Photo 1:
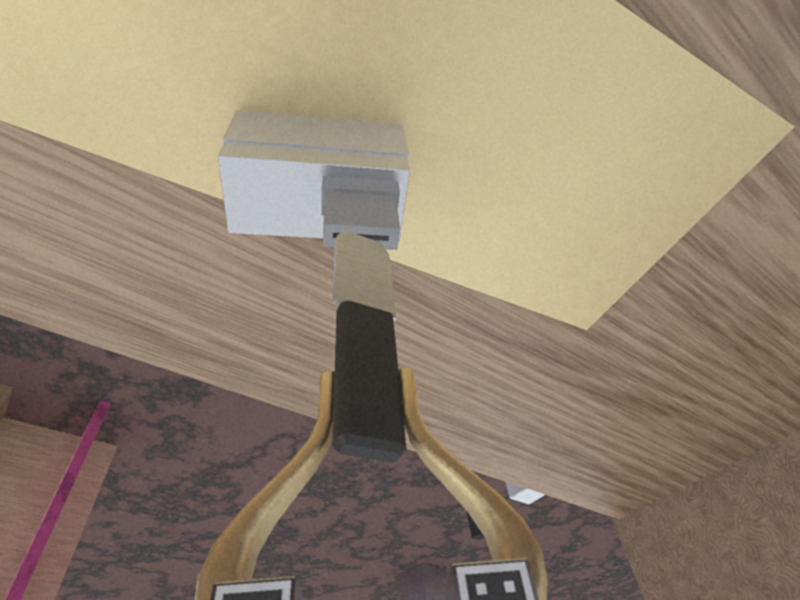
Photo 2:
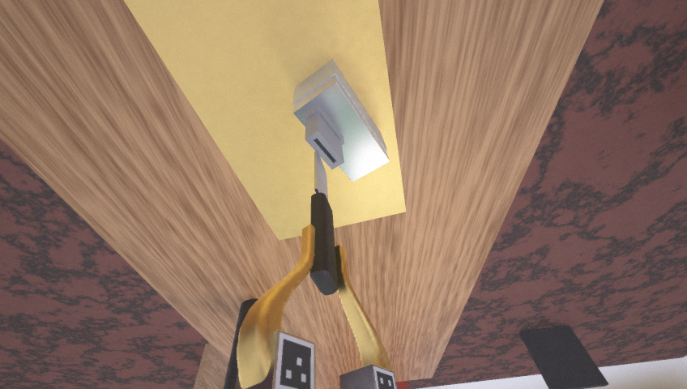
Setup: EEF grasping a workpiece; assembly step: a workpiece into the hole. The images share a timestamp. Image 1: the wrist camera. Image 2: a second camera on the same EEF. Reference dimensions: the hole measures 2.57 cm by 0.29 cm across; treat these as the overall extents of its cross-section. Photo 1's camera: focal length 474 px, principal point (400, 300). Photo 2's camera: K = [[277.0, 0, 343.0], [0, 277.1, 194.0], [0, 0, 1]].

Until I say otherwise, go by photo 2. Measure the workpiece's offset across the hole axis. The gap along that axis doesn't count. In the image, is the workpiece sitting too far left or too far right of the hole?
Left
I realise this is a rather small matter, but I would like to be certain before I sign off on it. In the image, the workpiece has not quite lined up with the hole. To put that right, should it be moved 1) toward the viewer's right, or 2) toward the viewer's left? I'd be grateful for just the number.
1
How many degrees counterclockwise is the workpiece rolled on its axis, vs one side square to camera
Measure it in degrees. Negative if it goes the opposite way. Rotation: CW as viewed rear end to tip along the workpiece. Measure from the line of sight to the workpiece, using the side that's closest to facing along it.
17
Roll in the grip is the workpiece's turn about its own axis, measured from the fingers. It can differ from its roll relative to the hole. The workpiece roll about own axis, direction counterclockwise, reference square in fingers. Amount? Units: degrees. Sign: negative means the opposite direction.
-24
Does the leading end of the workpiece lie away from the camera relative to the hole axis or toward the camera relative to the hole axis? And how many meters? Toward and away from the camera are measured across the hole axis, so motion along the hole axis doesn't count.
0.0027 m away
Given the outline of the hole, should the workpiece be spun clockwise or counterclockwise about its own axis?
Counterclockwise
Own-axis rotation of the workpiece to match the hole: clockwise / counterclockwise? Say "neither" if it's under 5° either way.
Counterclockwise
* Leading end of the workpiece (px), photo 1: (362, 237)
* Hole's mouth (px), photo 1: (361, 237)
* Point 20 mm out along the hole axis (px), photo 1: (362, 263)
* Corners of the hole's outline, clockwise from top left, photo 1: (333, 233), (389, 236), (388, 241), (333, 238)
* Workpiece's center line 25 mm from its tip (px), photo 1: (363, 272)
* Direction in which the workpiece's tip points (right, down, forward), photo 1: [-0.08, -0.66, 0.75]
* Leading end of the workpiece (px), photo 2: (320, 159)
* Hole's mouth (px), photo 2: (325, 151)
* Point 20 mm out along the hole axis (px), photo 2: (326, 166)
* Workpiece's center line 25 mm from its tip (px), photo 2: (321, 180)
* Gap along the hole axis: 0.0069 m
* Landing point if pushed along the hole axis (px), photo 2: (320, 154)
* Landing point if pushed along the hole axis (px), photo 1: (362, 228)
